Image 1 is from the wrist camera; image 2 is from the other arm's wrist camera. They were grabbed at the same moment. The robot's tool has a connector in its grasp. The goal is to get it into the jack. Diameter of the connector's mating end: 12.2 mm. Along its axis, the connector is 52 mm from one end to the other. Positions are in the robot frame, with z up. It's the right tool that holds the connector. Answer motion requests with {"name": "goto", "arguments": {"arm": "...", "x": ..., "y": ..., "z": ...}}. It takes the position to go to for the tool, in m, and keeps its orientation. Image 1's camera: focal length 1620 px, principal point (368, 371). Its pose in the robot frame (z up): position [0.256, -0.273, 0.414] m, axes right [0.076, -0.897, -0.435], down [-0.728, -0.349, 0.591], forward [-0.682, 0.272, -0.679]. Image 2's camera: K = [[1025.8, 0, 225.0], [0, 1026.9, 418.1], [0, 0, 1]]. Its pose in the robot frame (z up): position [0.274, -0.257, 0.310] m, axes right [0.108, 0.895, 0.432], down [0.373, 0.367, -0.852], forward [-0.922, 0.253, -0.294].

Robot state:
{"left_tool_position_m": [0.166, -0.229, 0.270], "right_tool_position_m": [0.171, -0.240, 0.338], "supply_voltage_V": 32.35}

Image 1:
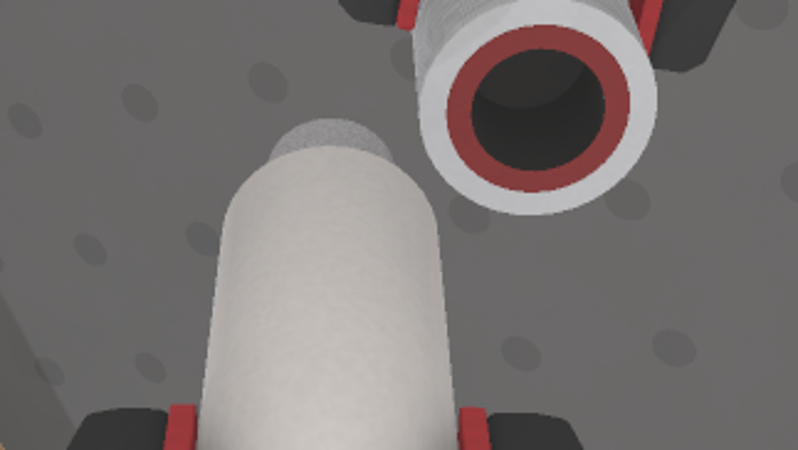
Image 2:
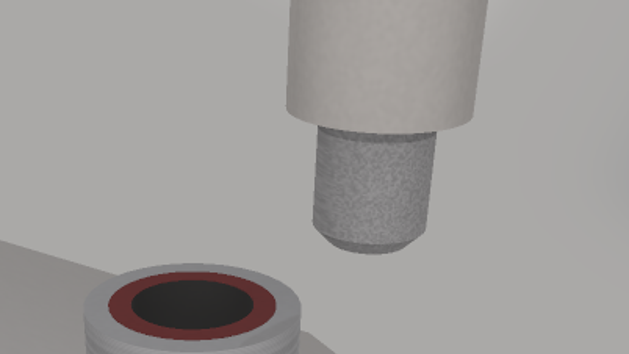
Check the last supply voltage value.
32.35 V

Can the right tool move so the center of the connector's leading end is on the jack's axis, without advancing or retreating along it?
{"name": "goto", "arguments": {"arm": "right", "x": 0.176, "y": -0.257, "z": 0.329}}

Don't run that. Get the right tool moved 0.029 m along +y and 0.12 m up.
{"name": "goto", "arguments": {"arm": "right", "x": 0.171, "y": -0.211, "z": 0.458}}
